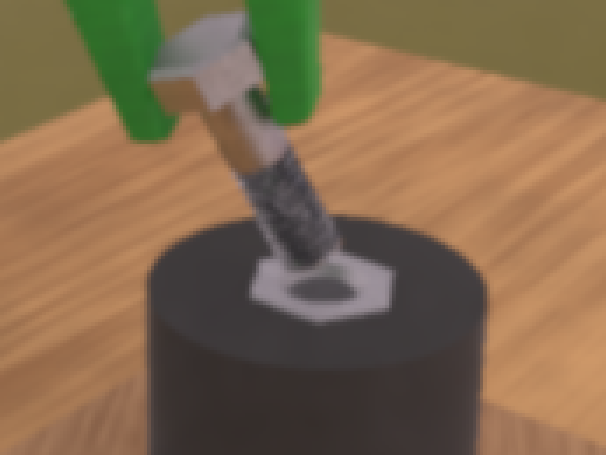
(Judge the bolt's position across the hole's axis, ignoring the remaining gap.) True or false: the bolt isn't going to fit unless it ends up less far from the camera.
False

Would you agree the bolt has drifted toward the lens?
Yes

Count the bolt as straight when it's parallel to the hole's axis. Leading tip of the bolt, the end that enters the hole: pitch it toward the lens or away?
Toward the lens

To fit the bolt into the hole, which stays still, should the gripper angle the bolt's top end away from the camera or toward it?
Angle the top end 6 degrees away from the camera.

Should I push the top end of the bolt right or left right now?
Right

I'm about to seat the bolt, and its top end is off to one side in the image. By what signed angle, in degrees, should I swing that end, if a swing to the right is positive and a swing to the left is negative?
26°

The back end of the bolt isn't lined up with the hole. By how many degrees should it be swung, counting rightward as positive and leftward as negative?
+26°

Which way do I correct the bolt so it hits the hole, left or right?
right
